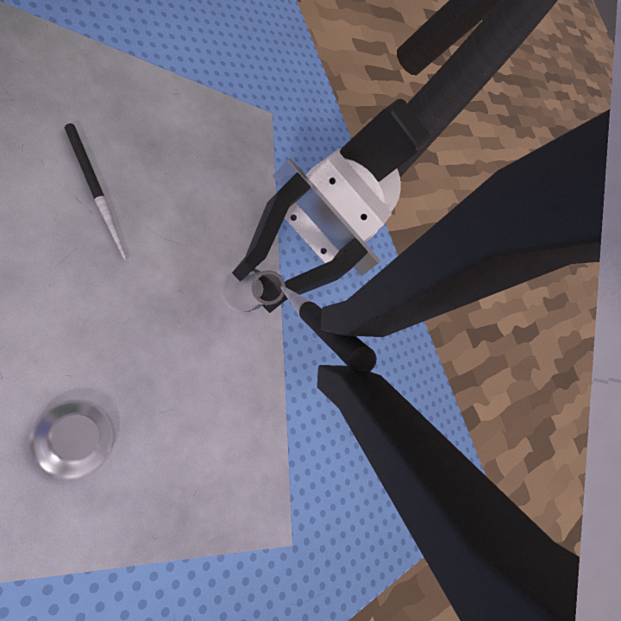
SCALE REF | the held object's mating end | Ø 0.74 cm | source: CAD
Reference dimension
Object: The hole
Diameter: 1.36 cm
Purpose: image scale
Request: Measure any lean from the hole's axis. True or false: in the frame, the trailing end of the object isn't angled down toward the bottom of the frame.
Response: False

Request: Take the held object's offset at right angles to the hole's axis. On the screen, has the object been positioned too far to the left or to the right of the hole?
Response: It has been positioned too far to the right.
